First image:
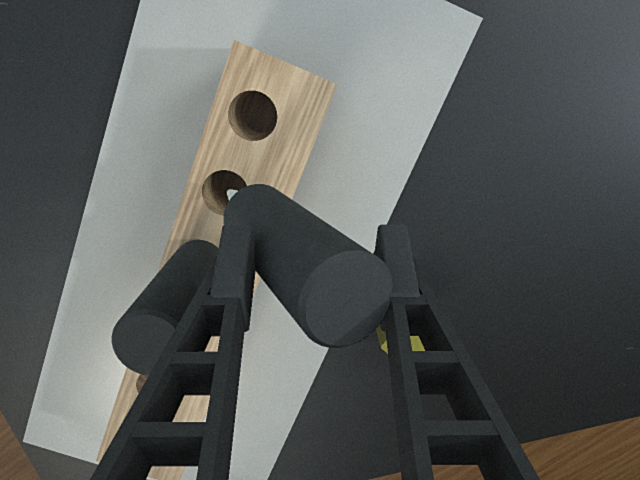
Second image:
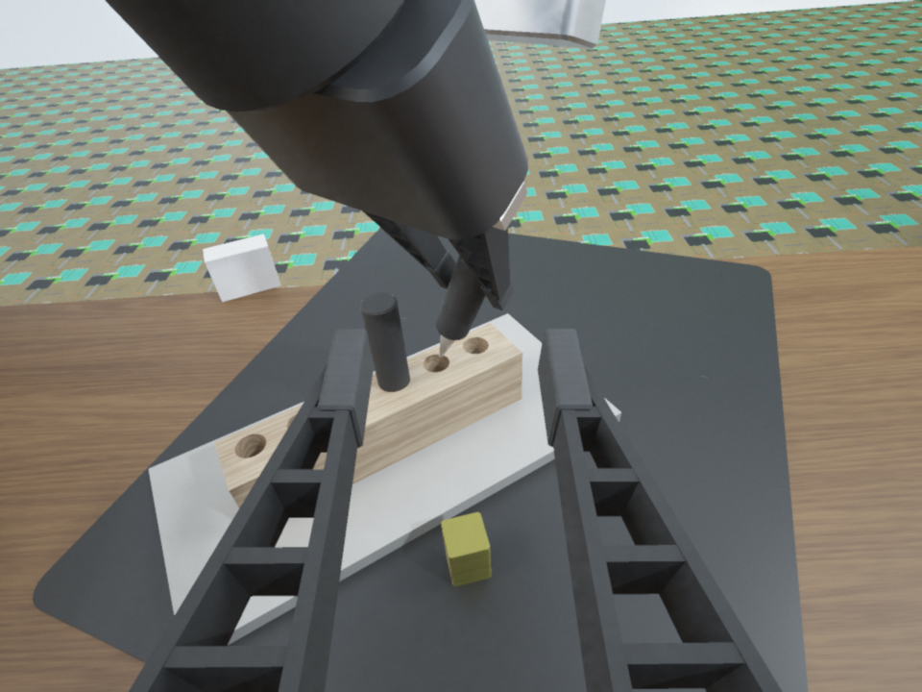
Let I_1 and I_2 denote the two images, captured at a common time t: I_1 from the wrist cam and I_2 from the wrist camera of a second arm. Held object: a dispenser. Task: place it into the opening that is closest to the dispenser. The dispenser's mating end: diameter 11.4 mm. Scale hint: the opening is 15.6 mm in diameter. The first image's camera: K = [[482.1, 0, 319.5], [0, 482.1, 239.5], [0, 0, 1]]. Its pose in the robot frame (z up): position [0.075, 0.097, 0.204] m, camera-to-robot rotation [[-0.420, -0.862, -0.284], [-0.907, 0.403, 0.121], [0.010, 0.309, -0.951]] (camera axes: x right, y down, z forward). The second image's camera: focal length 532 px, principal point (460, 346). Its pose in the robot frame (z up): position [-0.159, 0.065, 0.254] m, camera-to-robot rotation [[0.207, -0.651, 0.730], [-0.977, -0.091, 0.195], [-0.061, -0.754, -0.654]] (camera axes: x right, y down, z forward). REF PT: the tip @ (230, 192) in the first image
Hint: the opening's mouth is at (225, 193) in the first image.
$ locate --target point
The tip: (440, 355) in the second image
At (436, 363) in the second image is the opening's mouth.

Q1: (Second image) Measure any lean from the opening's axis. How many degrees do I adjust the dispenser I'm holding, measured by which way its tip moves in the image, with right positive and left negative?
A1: 16°
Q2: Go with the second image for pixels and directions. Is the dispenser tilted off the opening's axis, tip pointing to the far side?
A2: yes
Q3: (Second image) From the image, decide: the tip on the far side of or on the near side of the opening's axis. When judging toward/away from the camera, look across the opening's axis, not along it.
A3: near side
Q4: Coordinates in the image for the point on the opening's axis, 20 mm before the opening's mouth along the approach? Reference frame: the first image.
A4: (213, 208)
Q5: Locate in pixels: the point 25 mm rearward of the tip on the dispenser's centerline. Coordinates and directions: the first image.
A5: (252, 213)
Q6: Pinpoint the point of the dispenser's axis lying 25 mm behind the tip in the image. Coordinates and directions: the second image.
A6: (450, 330)
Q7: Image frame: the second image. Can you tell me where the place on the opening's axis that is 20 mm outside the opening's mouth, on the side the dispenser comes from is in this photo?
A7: (432, 336)
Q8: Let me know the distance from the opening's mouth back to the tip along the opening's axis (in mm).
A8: 6.0
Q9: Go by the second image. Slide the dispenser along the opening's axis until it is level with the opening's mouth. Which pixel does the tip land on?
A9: (441, 363)
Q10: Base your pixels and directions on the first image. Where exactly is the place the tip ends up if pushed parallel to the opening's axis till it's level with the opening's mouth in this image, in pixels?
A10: (233, 188)
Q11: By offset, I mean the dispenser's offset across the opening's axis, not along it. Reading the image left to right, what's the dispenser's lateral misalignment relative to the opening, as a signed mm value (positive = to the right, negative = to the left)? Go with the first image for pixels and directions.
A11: +2.8 mm
